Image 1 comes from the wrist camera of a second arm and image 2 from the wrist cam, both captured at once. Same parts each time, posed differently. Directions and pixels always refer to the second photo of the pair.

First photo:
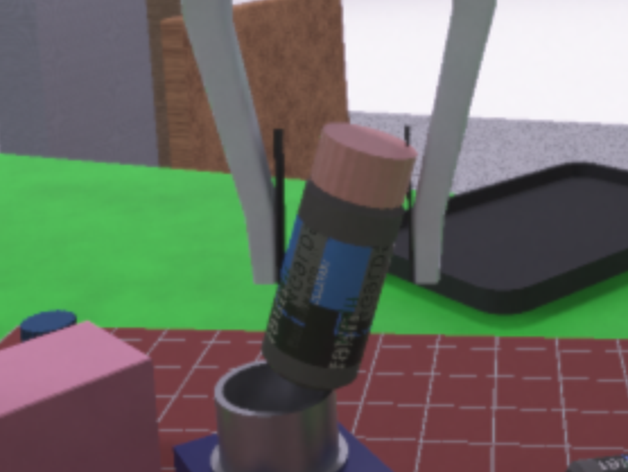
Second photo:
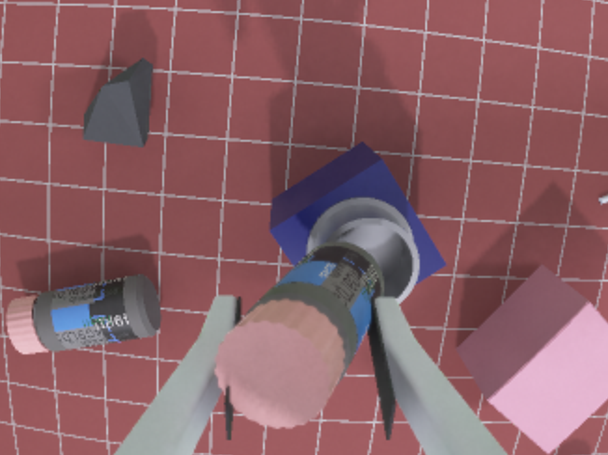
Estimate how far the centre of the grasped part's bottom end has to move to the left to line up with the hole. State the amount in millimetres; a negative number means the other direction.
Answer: -8

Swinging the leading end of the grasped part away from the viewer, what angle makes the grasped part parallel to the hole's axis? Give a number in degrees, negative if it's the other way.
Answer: -7

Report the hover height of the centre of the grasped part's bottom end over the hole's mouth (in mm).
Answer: 3

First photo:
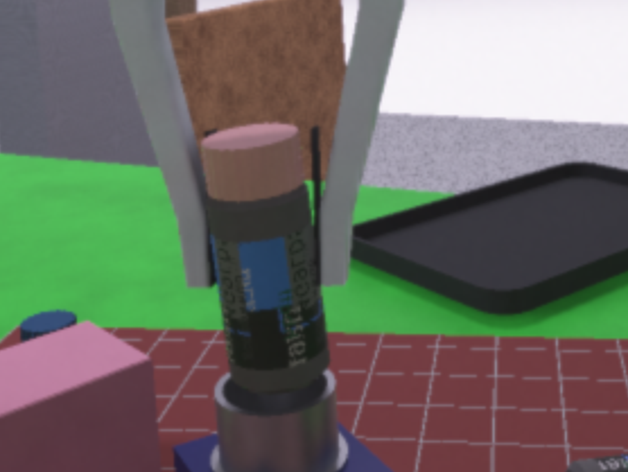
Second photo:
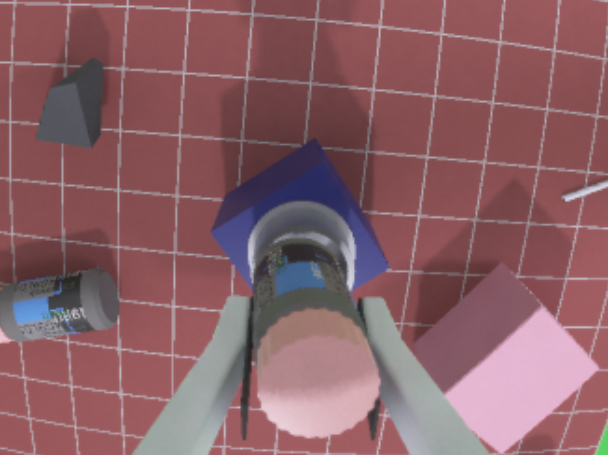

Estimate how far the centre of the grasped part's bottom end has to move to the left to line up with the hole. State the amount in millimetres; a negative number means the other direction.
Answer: -2

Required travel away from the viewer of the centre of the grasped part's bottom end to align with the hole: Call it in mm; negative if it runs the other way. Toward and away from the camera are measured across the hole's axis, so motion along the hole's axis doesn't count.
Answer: +1

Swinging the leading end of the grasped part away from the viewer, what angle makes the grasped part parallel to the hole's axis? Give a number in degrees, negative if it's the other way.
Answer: -1

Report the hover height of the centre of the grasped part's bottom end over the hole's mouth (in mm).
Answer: 3

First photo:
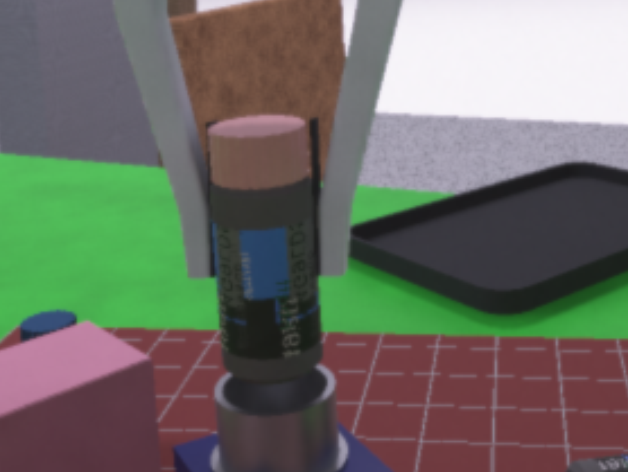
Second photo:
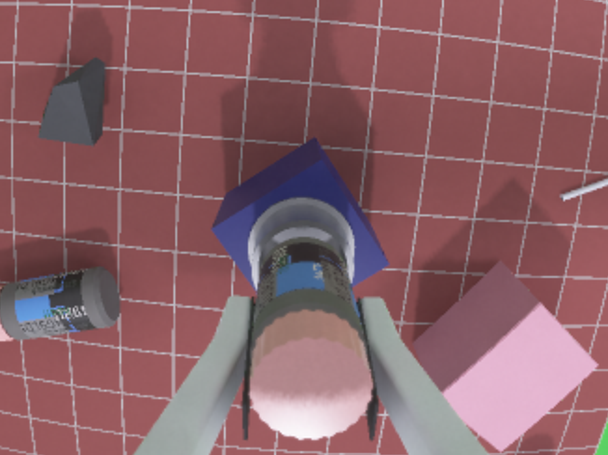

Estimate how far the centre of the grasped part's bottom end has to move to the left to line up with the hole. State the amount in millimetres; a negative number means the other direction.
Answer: 0

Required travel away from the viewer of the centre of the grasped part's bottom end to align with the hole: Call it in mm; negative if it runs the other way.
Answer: 0

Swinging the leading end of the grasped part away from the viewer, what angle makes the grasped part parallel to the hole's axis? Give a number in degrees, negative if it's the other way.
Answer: 0

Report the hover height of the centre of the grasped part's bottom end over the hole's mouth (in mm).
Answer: 5

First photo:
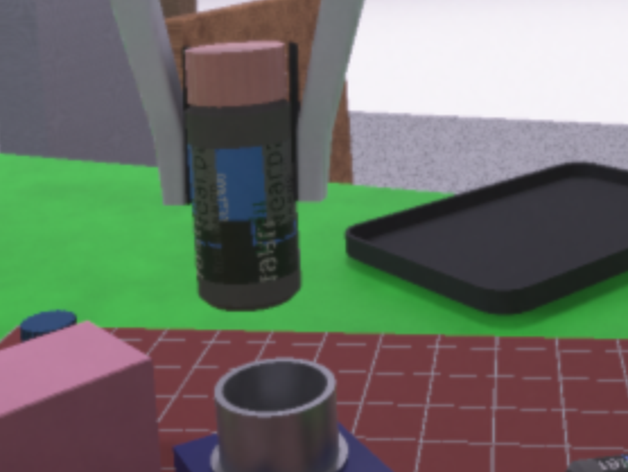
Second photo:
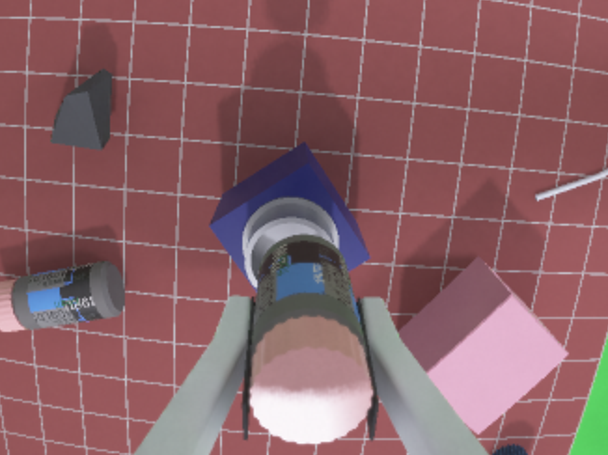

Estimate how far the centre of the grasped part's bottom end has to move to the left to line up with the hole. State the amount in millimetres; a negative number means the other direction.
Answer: +3

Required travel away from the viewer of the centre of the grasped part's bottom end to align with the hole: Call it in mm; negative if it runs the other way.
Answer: +6

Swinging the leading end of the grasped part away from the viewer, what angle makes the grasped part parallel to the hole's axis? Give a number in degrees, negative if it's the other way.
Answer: +3

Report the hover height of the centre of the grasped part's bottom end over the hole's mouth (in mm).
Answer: 25
